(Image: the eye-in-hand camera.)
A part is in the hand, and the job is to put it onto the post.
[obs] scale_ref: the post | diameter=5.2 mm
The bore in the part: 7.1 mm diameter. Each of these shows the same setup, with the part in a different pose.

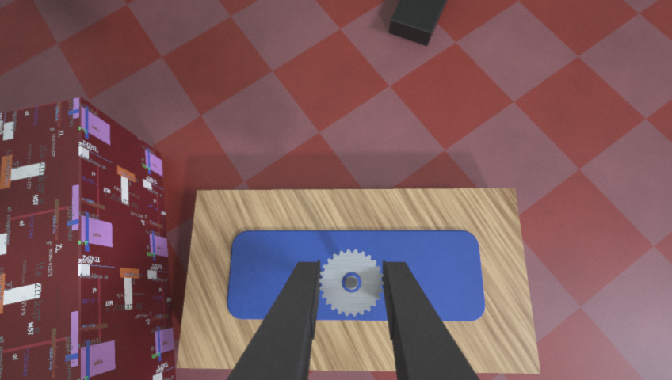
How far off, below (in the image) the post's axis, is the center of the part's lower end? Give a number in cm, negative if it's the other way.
0.00
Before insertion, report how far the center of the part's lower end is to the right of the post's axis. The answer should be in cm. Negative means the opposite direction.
0.00
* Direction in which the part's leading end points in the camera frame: [0.04, 0.27, 0.96]

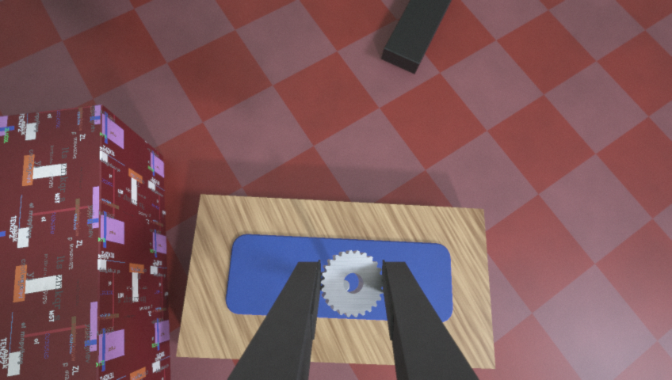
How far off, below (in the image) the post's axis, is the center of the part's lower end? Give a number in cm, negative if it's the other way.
-0.13
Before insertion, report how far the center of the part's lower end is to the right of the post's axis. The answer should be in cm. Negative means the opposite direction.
0.01
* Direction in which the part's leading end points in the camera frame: [-0.15, 0.18, 0.97]

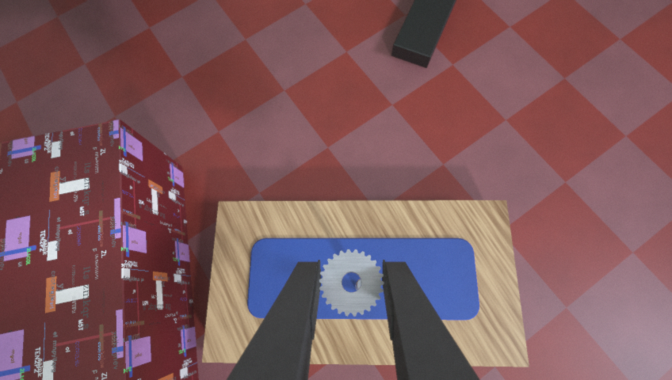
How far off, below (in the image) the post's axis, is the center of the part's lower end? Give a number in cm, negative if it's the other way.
0.00
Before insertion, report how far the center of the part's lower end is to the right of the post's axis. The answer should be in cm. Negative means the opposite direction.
-0.48
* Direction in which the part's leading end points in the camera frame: [0.04, 0.27, 0.96]

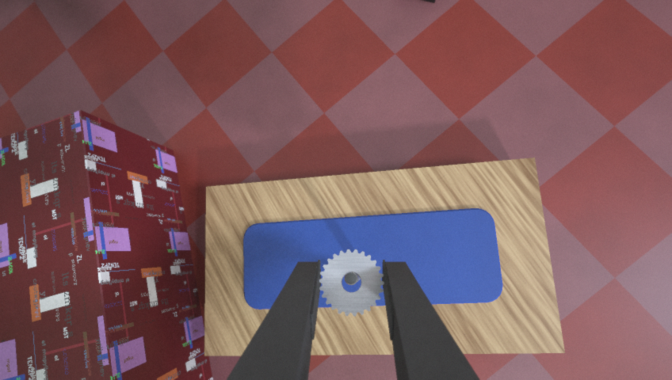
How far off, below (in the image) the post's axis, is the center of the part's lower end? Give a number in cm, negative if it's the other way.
0.11
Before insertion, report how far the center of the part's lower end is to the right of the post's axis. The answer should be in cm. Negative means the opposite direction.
0.07
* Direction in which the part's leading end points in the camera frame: [0.04, 0.27, 0.96]
